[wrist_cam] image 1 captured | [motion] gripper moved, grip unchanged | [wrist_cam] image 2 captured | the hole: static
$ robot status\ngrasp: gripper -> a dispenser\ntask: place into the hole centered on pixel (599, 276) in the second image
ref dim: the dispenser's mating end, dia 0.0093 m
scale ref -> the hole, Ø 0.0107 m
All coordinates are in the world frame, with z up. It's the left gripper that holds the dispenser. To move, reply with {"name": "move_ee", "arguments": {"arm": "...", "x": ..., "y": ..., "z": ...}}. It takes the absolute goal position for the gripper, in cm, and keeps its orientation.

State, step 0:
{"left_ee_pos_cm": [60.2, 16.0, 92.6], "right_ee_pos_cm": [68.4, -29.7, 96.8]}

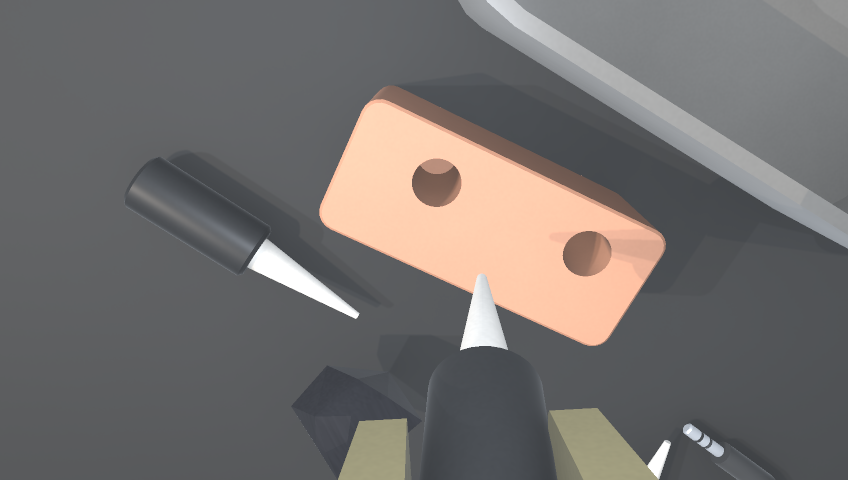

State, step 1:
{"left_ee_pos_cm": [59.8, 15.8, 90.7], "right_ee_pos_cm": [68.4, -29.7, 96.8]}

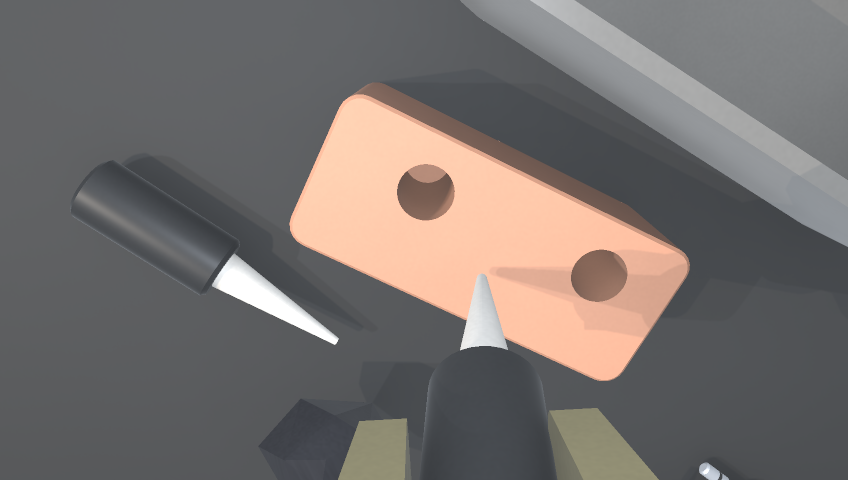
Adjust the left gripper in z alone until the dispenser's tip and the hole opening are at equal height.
{"name": "move_ee", "arguments": {"arm": "left", "x": 59.8, "y": 15.8, "z": 90.3}}
